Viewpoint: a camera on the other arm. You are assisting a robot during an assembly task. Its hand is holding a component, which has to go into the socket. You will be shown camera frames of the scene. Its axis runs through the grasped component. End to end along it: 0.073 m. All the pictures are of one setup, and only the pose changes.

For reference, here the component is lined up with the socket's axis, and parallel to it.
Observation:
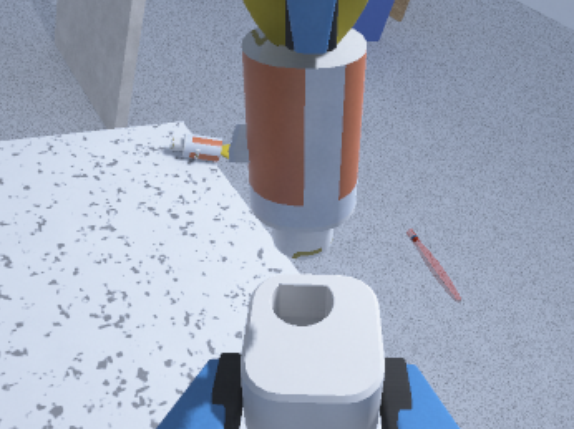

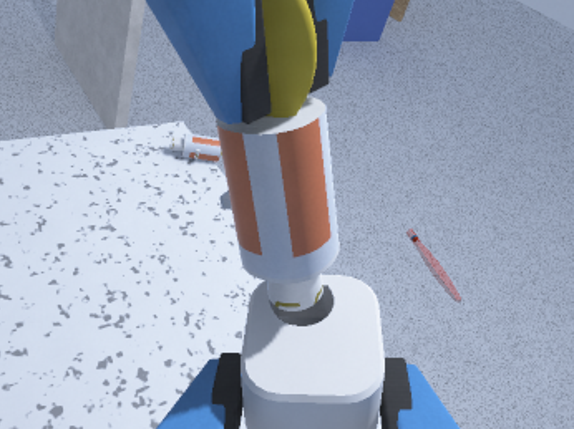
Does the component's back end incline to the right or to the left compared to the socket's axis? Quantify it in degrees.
6 degrees left
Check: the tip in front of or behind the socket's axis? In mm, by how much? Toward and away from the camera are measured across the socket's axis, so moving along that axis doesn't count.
0.8 mm behind
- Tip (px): (296, 293)

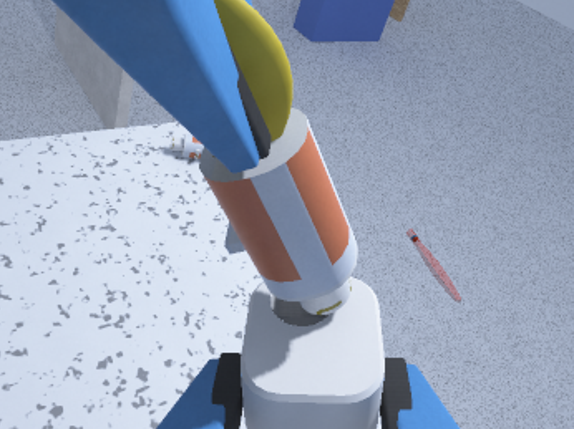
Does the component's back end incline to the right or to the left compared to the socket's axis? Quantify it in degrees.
19 degrees left
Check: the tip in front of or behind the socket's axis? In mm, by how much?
0.3 mm behind
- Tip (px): (325, 292)

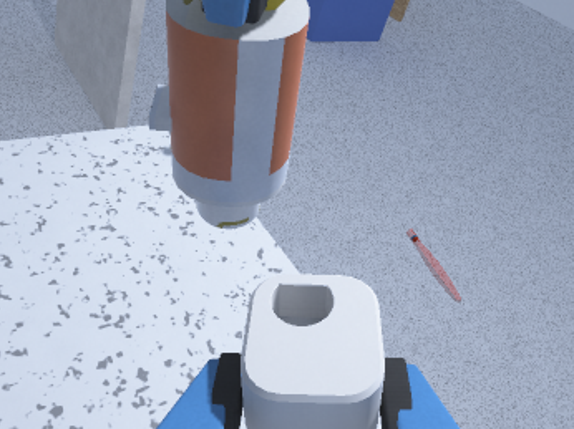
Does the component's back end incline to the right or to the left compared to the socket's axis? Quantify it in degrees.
6 degrees right
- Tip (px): (228, 205)

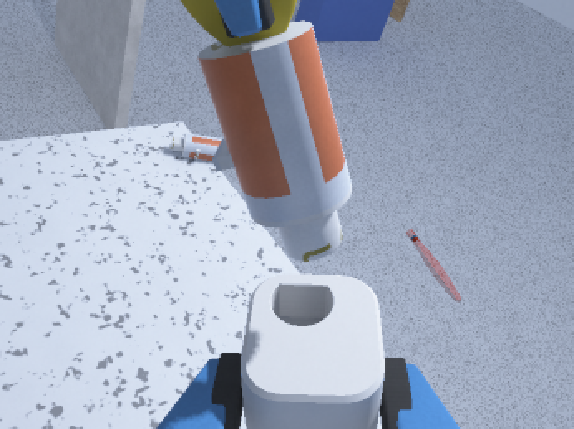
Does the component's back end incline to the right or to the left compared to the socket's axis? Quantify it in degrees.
15 degrees left
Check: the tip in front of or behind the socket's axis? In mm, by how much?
1.4 mm in front
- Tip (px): (314, 243)

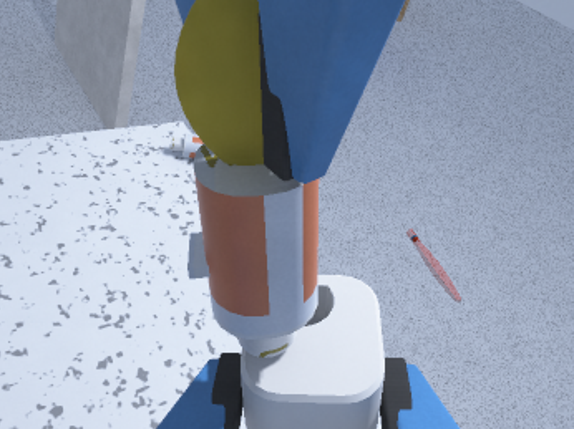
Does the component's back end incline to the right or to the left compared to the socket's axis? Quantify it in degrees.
1 degree left
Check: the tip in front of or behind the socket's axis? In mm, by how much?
9.6 mm in front
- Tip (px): (266, 332)

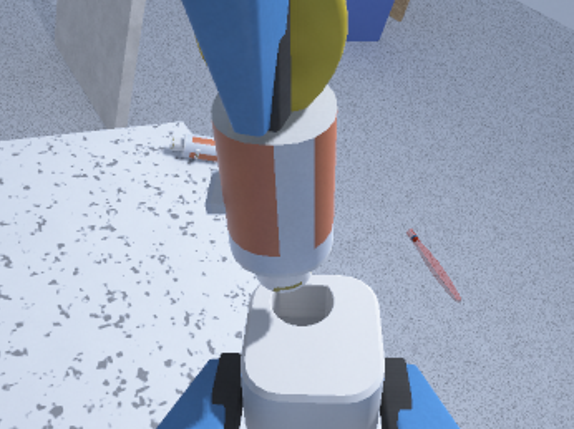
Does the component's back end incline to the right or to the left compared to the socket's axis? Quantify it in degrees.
1 degree left
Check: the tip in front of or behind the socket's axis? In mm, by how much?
0.2 mm in front
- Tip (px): (283, 269)

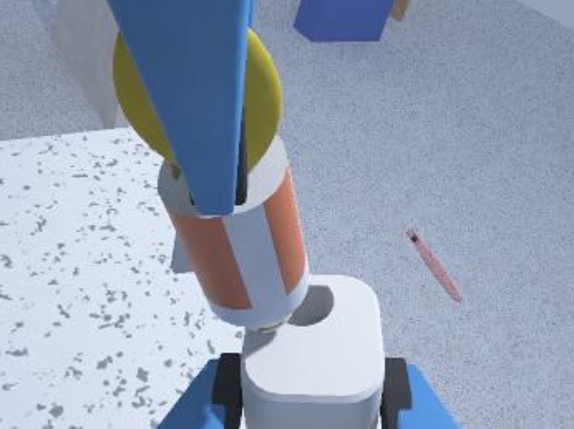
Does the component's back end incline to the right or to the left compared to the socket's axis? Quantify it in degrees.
7 degrees left
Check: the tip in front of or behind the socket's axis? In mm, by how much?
4.5 mm in front
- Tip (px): (266, 306)
